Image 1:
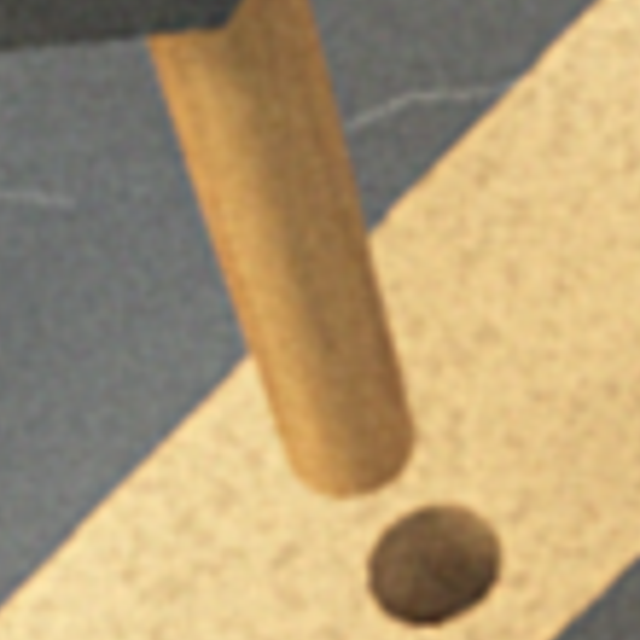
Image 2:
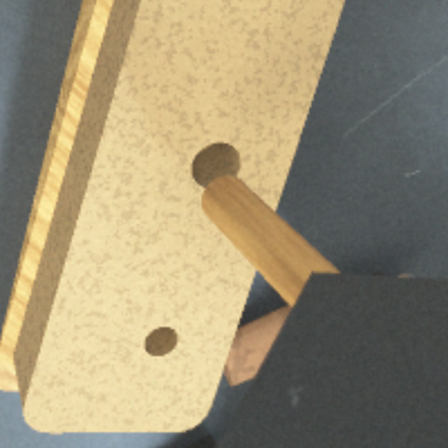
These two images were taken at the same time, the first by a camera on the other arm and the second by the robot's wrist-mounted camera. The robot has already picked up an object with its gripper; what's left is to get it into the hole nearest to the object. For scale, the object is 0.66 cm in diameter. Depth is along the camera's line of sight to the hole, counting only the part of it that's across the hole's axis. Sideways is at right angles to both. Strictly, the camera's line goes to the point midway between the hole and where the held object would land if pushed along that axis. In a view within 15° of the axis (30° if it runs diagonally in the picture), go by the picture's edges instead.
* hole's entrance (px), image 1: (434, 564)
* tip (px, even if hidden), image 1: (352, 447)
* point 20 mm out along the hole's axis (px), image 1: (332, 372)
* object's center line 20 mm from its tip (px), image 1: (285, 216)
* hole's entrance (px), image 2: (216, 165)
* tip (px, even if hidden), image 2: (222, 196)
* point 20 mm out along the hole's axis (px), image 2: (258, 231)
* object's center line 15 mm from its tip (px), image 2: (267, 241)
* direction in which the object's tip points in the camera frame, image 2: [-0.52, -0.26, 0.82]
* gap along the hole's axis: 10.6 mm
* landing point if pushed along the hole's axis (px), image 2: (202, 164)
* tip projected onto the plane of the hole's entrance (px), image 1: (404, 543)

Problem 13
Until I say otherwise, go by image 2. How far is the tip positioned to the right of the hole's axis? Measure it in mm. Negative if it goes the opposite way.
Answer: -1.6

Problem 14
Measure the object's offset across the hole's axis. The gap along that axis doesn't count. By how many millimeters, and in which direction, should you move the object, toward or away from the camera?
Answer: 1.5 mm away from the camera

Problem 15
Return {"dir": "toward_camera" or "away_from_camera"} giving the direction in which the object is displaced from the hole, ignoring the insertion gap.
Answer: {"dir": "toward_camera"}

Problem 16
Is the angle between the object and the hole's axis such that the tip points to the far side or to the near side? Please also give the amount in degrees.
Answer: 0 degrees

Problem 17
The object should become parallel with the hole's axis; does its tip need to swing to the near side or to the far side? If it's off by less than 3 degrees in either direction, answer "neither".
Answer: neither

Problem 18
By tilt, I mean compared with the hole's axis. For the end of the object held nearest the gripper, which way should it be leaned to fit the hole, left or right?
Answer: left

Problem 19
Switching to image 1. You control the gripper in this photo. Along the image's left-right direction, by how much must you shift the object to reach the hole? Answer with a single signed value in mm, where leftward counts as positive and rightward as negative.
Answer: -0.9 mm

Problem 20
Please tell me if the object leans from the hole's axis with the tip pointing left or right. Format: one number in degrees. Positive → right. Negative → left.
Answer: -6

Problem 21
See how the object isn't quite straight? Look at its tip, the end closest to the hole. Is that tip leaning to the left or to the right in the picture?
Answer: Left
